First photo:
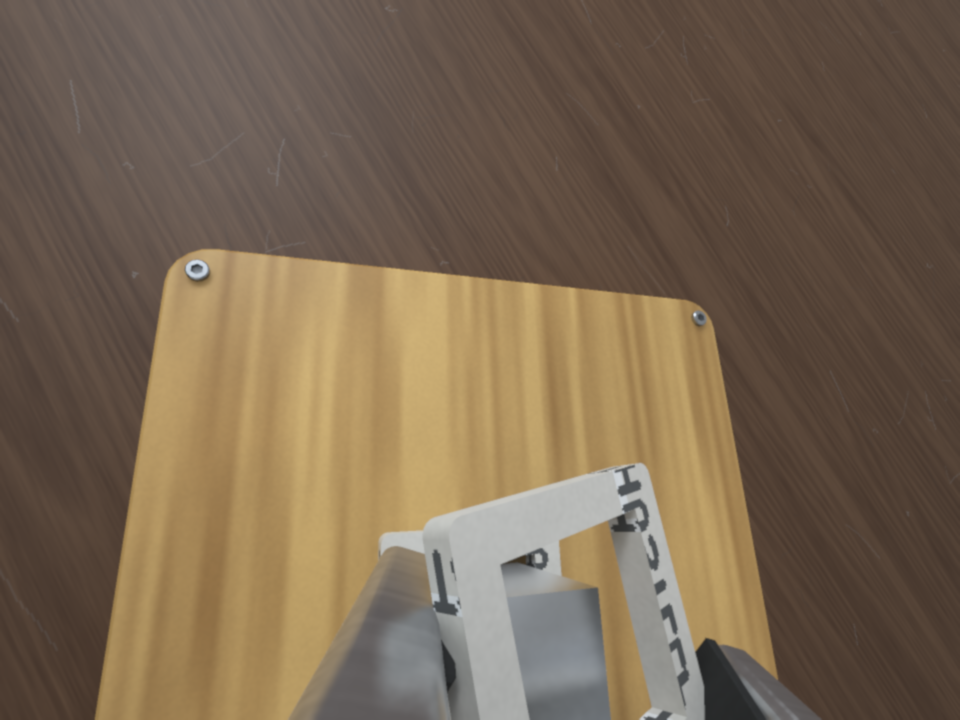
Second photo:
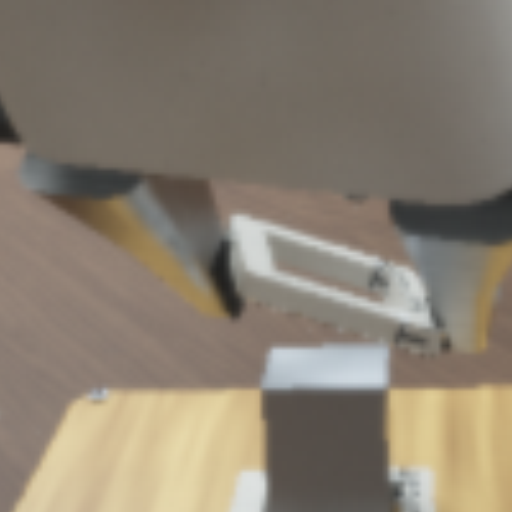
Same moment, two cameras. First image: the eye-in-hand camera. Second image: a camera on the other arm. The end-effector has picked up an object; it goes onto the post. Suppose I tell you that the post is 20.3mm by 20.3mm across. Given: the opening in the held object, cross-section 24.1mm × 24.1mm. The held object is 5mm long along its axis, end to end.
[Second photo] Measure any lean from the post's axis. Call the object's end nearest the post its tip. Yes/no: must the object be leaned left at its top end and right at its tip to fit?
yes

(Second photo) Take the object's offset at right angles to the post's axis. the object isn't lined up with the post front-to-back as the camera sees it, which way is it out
back, away from the camera

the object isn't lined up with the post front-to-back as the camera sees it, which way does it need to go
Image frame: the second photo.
forward, toward the camera

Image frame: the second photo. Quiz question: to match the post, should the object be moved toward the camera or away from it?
Toward it
